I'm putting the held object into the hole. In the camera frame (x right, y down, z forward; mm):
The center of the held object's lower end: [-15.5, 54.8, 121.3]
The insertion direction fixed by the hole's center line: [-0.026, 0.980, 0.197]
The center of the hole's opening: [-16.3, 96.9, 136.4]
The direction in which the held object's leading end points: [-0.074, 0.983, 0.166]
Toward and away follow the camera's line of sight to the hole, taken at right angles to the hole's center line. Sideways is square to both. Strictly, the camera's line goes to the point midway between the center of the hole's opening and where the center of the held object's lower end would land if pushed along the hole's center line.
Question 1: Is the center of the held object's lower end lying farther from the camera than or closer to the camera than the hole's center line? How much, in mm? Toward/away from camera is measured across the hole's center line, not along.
Closer, 6.5 mm
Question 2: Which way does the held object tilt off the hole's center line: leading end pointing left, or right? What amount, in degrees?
Left, 3°
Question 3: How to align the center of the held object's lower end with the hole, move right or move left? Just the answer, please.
Right
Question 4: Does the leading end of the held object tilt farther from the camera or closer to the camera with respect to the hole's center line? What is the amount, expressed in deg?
Closer, 1°
